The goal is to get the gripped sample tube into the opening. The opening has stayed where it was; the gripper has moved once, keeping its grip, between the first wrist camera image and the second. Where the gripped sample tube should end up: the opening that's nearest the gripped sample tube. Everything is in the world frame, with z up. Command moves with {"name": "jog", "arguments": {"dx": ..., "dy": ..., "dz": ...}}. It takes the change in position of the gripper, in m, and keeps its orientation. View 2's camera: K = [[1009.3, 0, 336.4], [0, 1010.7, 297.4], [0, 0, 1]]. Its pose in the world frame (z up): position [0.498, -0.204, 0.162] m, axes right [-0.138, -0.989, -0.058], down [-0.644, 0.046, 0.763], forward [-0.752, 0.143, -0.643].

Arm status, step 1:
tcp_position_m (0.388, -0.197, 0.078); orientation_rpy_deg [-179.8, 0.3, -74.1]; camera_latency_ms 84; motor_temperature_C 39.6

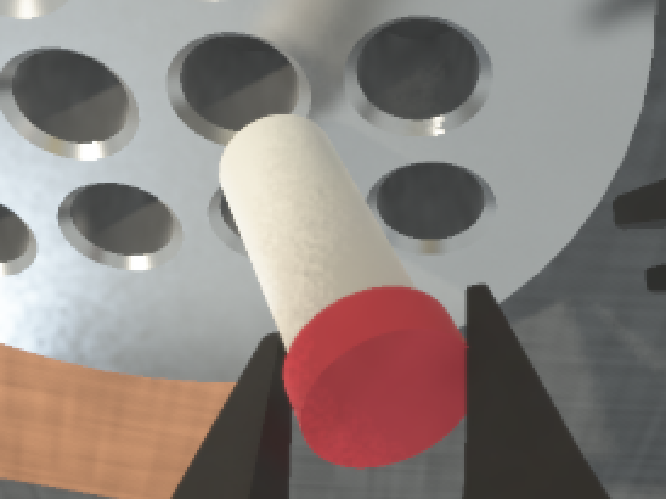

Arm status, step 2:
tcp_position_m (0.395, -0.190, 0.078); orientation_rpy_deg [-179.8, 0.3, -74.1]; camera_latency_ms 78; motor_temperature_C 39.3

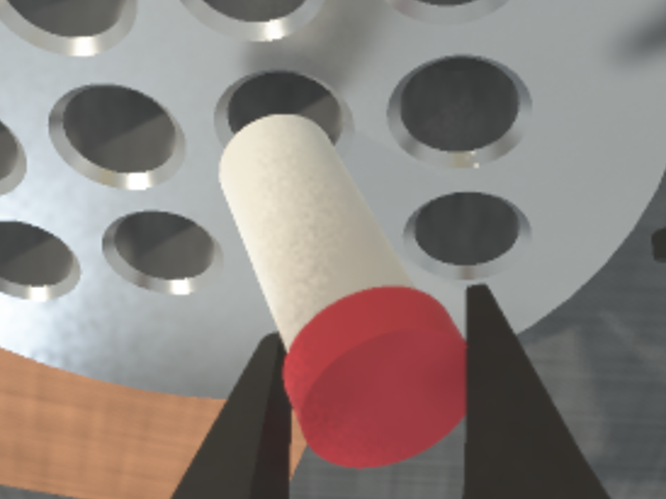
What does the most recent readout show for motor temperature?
39.3 C
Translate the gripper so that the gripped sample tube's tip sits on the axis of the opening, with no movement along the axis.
{"name": "jog", "arguments": {"dx": -0.001, "dy": 0.000, "dz": 0.000}}
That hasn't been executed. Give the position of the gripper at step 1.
(0.388, -0.197, 0.078)
